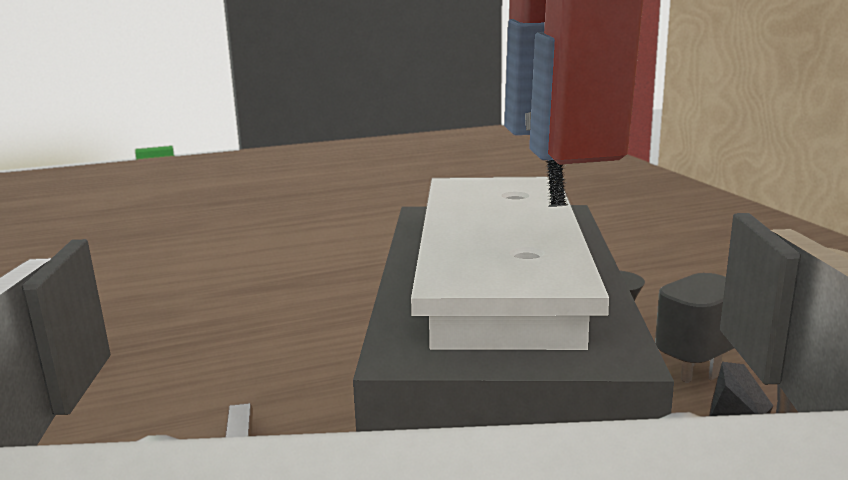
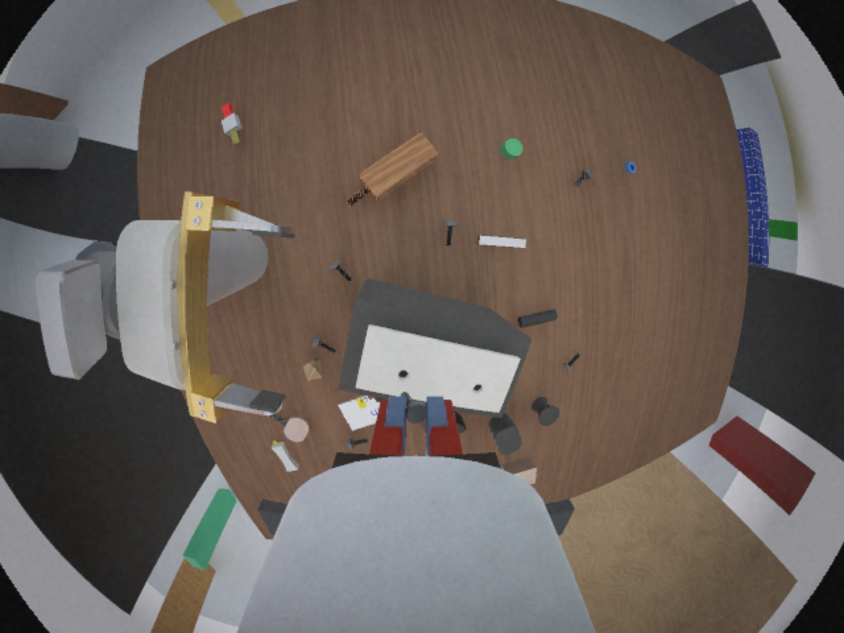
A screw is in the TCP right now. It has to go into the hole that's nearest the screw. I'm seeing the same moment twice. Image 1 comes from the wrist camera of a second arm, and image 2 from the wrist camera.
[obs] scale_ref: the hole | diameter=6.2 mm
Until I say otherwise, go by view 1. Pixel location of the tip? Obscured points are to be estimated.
(558, 206)
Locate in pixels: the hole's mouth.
(526, 252)
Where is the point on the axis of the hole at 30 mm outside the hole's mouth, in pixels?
(529, 128)
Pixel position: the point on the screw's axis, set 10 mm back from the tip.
(554, 163)
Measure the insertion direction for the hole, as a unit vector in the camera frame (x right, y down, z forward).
[0.03, 0.94, 0.33]
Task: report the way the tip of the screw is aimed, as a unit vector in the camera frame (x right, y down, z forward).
[0.09, 0.99, 0.07]
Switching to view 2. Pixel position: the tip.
(404, 395)
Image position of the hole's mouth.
(403, 375)
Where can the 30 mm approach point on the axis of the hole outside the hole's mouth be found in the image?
(405, 400)
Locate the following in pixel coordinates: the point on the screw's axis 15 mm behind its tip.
(412, 407)
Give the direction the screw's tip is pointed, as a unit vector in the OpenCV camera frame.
[-0.35, -0.23, 0.91]
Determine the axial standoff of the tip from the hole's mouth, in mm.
11.0
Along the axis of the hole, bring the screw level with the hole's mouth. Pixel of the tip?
(403, 386)
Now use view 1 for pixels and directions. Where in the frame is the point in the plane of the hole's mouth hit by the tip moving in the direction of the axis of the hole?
(556, 250)
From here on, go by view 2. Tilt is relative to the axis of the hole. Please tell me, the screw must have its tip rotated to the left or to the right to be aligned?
To the right.
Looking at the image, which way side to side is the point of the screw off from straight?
Left
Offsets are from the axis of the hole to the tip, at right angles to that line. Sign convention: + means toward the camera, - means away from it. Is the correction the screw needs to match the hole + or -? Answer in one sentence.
The correction is +.
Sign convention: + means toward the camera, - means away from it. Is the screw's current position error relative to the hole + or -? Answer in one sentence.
The error is -.
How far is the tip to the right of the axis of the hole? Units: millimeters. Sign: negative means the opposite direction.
-0.6
